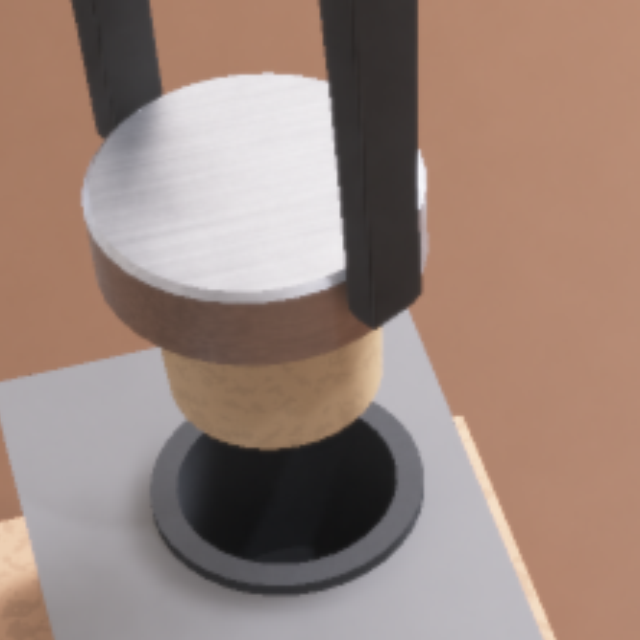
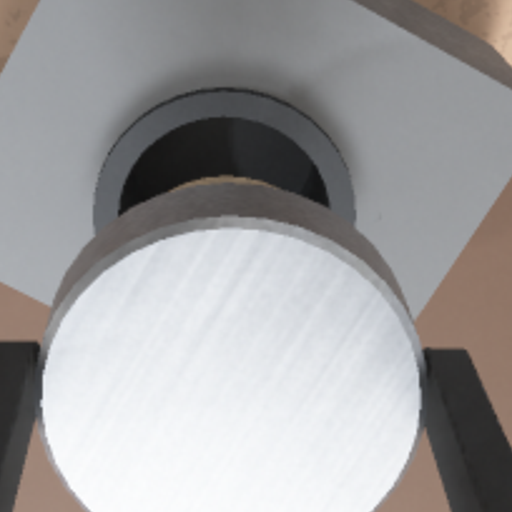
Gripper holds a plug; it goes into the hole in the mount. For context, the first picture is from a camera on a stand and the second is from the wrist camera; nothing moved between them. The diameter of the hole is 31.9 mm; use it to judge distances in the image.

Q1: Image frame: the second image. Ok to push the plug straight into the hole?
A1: Yes. It's lined up and straight, so push it straight in.
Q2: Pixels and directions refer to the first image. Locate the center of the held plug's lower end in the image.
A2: (275, 370)
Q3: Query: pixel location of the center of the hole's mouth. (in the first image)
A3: (287, 480)
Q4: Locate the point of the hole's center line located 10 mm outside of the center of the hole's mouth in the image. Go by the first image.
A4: (281, 433)
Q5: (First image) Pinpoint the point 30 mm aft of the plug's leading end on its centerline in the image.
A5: (256, 205)
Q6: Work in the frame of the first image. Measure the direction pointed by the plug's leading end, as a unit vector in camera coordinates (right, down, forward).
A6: [0.01, 0.62, 0.78]
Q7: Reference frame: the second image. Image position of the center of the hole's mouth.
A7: (224, 218)
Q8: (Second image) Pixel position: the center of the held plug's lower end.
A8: (226, 278)
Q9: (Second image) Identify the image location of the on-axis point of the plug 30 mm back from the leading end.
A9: (229, 384)
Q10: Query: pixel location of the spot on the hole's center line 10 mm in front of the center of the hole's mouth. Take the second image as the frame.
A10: (224, 242)
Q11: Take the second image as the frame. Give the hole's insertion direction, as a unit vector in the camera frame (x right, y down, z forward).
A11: [0.02, -0.29, 0.96]
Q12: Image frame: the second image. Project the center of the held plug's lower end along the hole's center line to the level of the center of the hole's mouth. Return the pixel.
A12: (224, 219)
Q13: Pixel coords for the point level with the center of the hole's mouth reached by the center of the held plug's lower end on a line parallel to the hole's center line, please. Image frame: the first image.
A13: (288, 479)
